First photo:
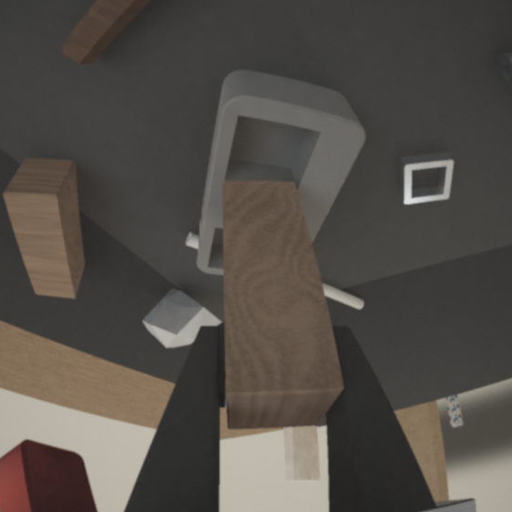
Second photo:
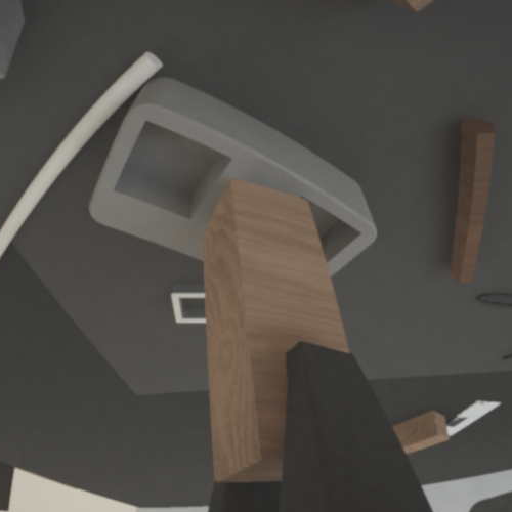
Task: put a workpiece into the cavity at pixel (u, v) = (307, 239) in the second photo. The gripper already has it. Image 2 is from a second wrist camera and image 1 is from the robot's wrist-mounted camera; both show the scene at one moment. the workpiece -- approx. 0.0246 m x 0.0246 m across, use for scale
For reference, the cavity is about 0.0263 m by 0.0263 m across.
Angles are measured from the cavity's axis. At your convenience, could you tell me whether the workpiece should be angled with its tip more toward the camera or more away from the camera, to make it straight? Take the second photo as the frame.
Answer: Away
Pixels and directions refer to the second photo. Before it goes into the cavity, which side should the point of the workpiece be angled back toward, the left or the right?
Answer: It should be angled back toward the right.
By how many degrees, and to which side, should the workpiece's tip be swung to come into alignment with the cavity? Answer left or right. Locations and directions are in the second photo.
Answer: 4 degrees, right
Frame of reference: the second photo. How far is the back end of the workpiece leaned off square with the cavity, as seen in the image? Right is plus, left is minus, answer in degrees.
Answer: 4°
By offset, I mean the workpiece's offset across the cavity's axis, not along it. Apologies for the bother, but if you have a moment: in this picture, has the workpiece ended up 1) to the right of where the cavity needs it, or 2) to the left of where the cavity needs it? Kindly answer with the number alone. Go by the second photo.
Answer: 2
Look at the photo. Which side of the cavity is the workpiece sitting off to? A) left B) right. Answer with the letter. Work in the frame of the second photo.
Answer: A
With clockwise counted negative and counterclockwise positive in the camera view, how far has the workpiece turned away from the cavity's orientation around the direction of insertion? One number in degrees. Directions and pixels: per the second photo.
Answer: +10°
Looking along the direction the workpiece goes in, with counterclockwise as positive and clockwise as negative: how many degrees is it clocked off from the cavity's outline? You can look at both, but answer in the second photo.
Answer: 10°
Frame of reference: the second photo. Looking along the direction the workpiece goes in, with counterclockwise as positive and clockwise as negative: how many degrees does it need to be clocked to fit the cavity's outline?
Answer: -10°
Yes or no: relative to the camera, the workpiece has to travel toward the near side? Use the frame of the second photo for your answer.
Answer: No
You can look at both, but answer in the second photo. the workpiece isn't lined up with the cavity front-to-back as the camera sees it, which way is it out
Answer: forward, toward the camera
